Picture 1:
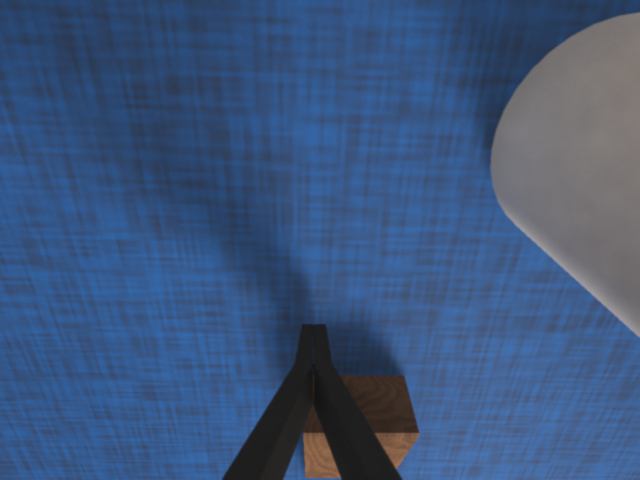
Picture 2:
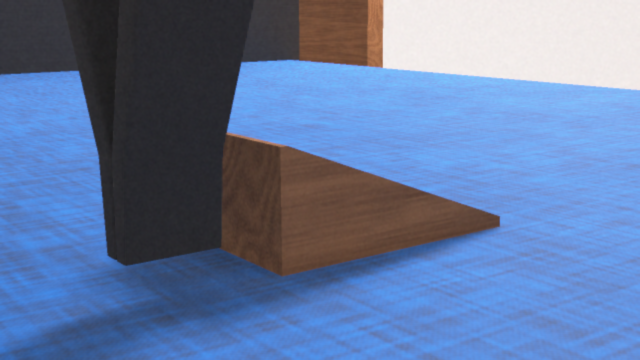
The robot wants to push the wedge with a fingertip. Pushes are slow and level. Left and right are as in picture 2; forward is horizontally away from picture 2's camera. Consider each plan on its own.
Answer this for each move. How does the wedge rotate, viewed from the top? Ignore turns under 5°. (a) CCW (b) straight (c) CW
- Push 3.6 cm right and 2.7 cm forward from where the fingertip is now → a
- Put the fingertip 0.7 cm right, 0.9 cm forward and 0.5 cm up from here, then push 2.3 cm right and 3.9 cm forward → b
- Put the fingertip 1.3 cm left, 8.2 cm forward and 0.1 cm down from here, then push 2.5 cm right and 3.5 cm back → a
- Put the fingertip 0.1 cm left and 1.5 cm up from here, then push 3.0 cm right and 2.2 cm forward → a
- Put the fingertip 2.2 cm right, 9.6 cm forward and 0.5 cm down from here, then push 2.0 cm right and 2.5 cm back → c
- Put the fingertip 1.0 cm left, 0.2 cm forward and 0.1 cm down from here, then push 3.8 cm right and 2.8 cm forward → a
